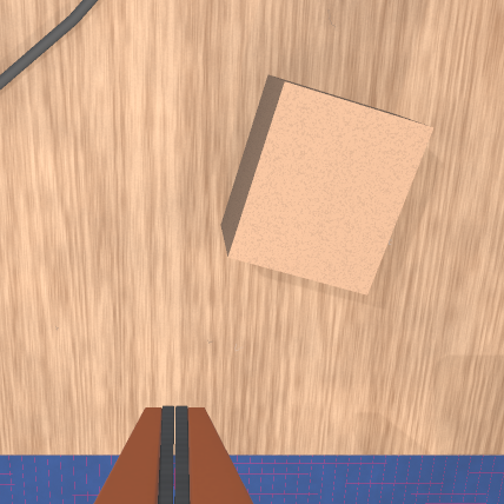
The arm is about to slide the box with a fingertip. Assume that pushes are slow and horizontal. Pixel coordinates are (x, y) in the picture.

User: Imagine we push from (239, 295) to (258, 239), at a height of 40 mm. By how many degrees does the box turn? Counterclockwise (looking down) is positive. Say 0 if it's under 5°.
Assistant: -7
